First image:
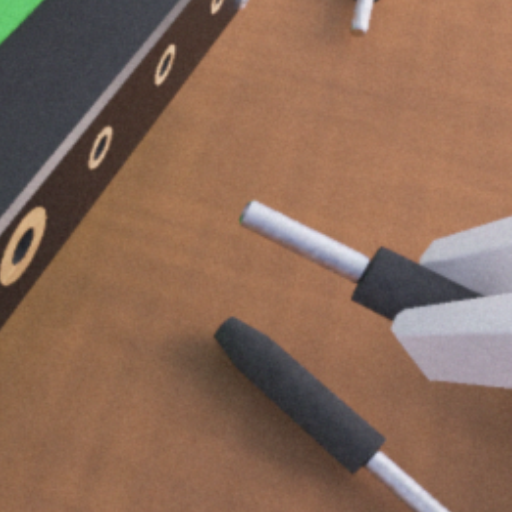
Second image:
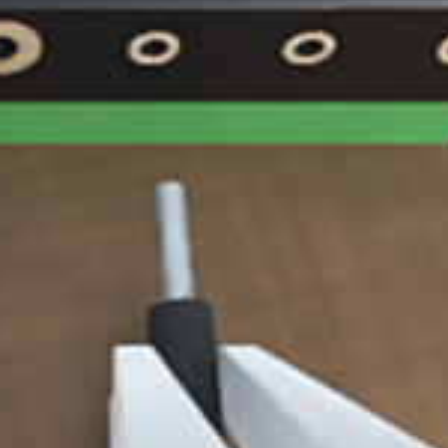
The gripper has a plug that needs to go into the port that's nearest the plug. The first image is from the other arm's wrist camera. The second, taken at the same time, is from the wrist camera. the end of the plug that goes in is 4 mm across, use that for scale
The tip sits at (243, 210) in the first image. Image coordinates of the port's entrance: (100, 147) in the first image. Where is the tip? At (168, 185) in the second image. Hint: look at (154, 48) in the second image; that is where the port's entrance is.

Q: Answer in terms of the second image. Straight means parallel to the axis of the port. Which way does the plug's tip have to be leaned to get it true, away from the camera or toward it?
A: Away
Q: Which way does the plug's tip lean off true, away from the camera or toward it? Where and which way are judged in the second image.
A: Toward
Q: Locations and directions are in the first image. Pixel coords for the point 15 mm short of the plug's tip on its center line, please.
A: (345, 262)
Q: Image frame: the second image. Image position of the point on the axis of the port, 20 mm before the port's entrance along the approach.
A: (166, 167)
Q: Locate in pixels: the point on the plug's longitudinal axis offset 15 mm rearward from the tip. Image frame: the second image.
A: (177, 289)
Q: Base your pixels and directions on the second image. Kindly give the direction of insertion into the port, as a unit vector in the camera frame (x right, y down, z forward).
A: [0.00, -0.87, 0.49]
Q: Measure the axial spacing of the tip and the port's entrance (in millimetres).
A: 22.8
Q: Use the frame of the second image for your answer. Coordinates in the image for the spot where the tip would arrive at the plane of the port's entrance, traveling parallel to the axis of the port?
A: (153, 48)
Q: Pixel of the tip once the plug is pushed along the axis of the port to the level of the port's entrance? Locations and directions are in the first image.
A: (100, 148)
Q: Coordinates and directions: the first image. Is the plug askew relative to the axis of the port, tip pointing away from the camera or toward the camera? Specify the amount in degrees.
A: 4° toward
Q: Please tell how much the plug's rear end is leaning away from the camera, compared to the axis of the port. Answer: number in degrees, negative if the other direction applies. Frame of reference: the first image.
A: +4
